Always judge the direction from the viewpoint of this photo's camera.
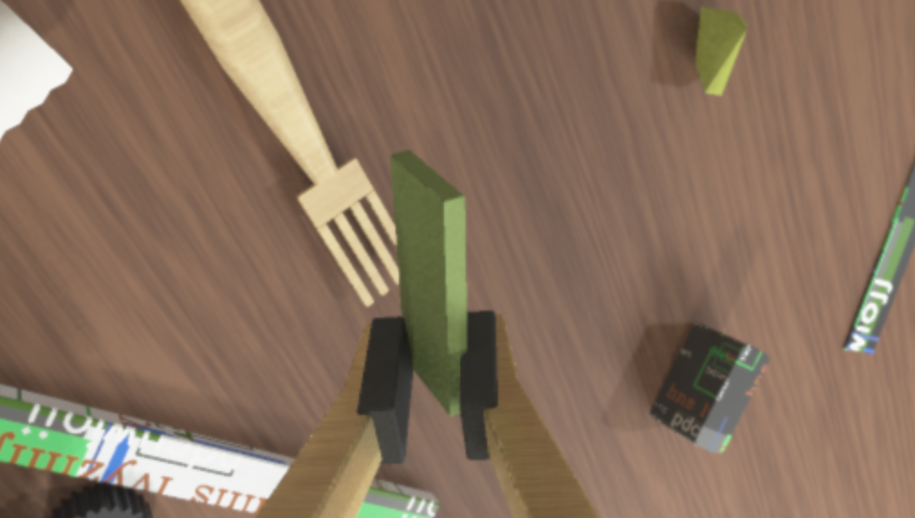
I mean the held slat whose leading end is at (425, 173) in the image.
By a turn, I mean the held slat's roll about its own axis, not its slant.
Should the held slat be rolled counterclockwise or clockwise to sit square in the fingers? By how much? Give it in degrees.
clockwise, 31.3 degrees
